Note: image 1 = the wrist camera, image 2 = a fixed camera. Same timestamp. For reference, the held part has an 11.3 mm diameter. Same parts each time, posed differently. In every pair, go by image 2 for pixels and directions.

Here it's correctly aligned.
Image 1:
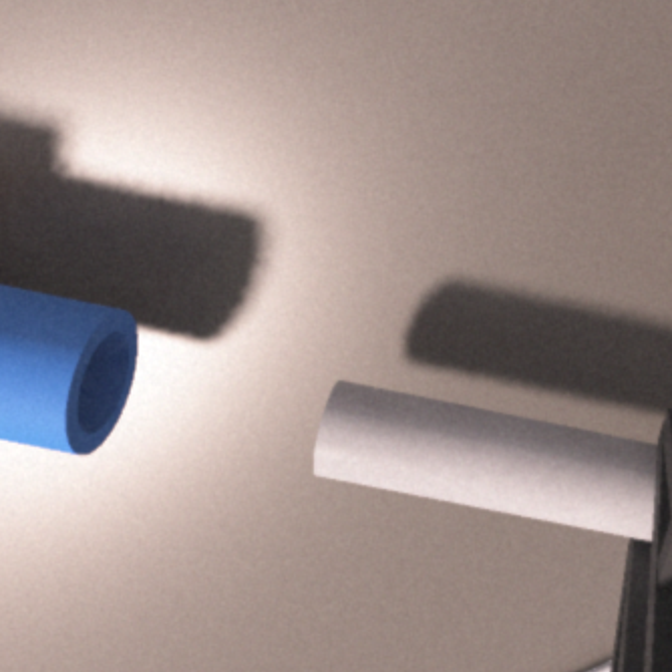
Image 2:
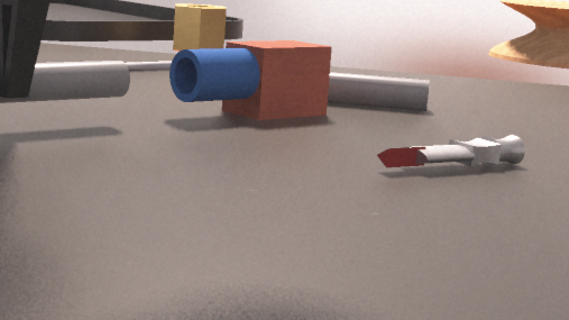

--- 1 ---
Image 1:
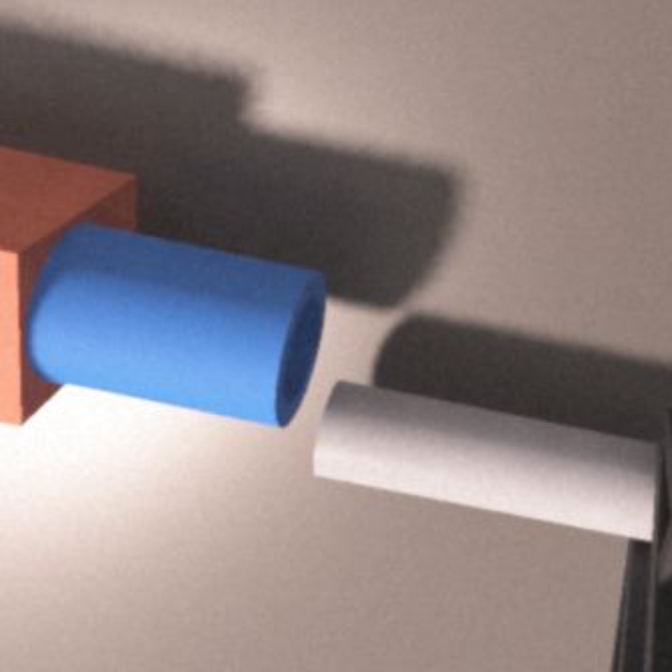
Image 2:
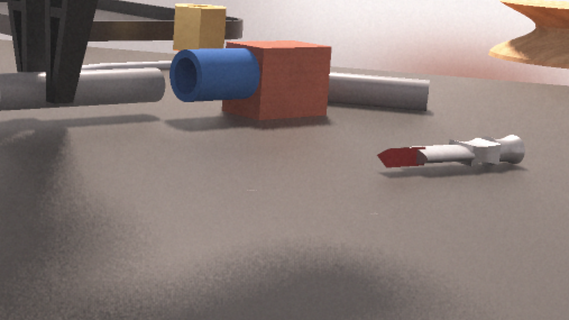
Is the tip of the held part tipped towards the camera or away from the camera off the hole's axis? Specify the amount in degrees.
0°

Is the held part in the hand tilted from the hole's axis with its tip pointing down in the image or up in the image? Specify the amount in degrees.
0°

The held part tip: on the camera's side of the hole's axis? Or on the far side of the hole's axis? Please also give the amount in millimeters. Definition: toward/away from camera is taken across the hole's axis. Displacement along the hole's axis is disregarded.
12.9 mm to the far side
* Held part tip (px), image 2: (155, 84)
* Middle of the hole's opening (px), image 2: (185, 75)
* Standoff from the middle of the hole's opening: 2.8 mm

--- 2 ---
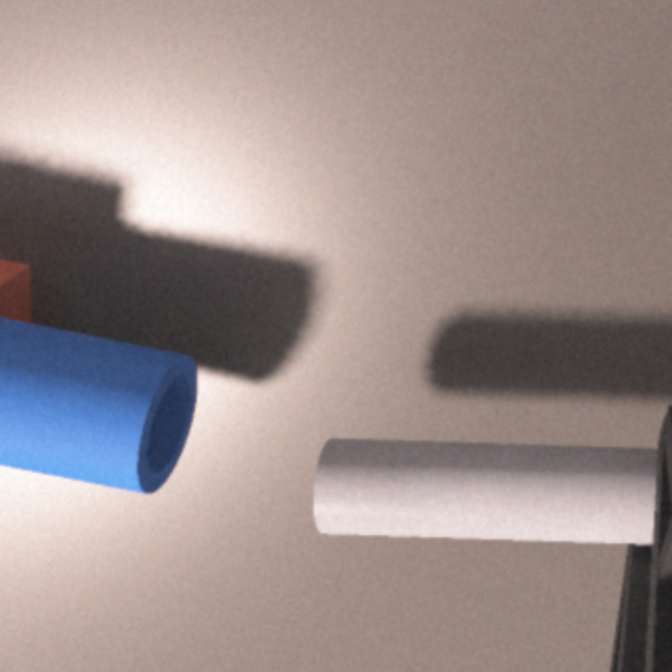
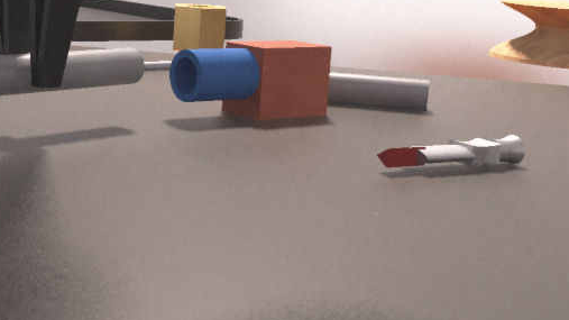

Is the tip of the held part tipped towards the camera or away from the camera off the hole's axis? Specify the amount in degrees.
11° away

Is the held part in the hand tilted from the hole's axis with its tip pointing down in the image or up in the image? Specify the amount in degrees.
2° up

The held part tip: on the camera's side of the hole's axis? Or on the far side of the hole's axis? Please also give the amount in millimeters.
1.0 mm to the far side
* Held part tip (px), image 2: (131, 65)
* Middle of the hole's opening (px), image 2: (185, 75)
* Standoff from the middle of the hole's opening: 20.6 mm

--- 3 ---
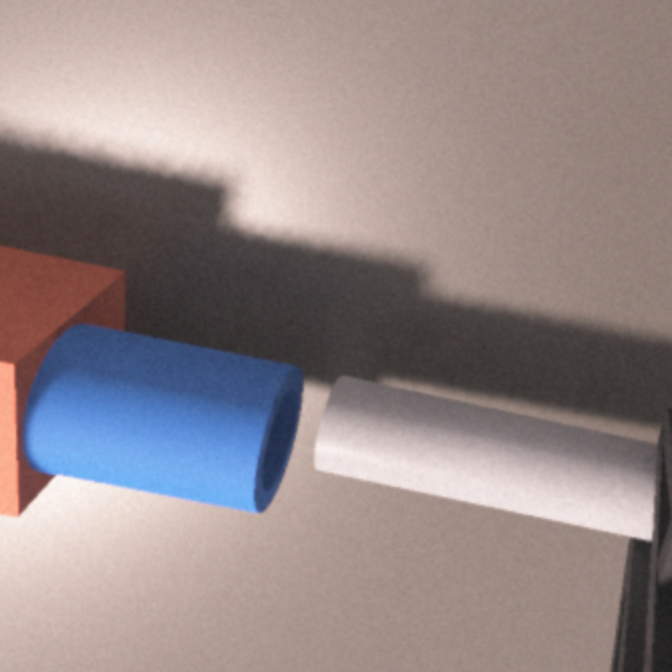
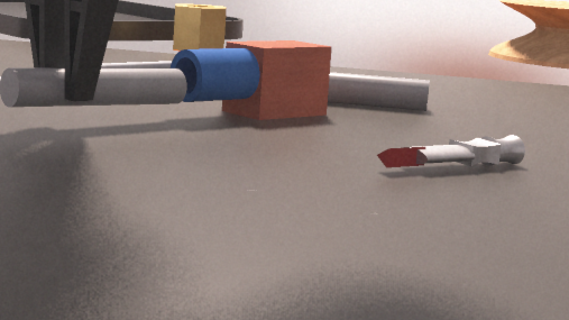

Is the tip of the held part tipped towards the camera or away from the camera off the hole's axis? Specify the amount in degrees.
0°

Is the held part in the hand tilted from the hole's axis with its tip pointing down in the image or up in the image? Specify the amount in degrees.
2° down

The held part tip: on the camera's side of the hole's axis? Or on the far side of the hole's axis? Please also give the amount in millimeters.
1.0 mm to the camera's side
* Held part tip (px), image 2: (175, 86)
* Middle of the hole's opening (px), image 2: (185, 75)
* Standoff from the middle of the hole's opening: 4.9 mm

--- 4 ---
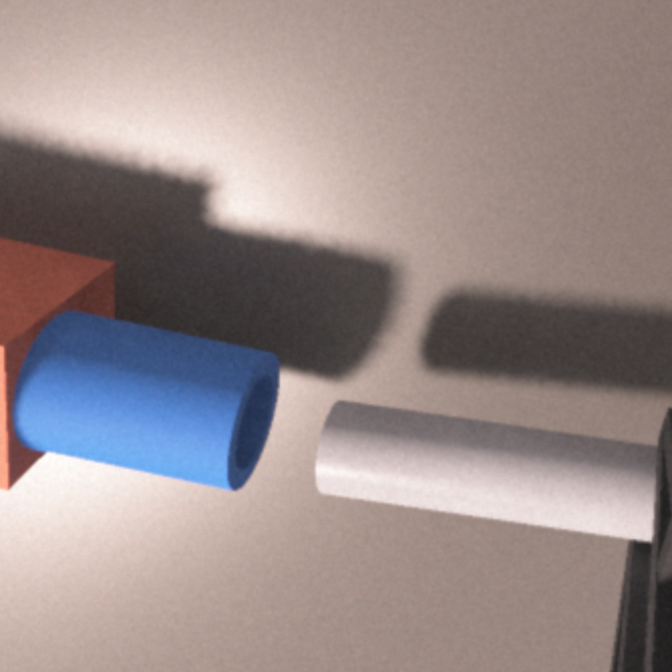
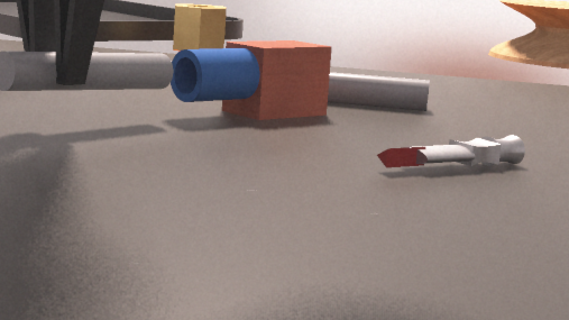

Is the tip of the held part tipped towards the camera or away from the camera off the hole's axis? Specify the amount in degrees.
6° away

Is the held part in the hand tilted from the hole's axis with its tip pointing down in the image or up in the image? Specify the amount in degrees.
2° down

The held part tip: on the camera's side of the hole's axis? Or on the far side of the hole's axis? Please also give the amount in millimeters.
0.3 mm to the camera's side
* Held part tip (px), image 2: (160, 71)
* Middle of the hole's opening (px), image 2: (185, 75)
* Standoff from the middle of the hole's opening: 10.1 mm

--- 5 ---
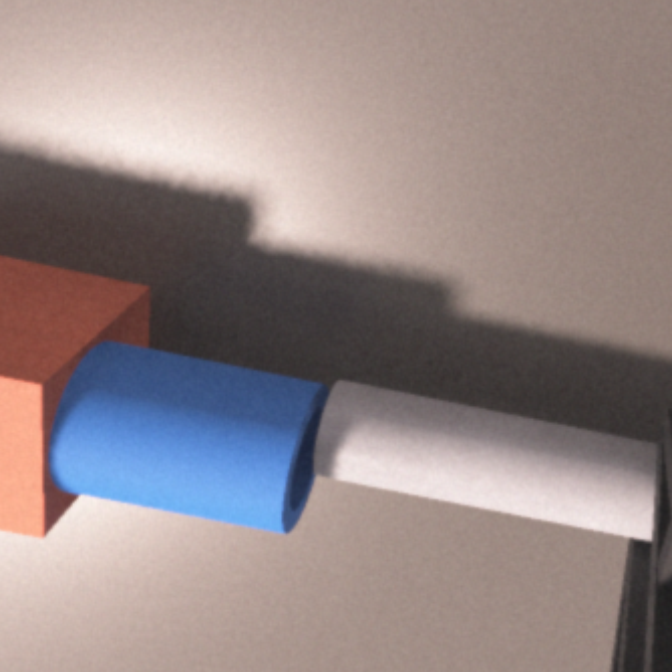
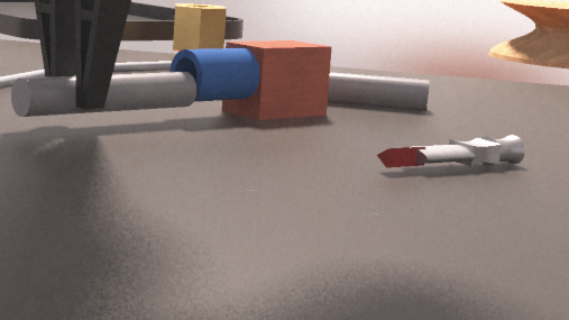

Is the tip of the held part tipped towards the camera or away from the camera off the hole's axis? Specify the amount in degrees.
0°

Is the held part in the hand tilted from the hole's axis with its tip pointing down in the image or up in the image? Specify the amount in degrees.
0°

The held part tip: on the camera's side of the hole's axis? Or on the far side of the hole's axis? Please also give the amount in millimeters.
1.2 mm to the camera's side
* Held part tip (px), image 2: (185, 89)
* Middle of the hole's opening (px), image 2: (185, 75)
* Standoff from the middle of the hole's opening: 1.1 mm
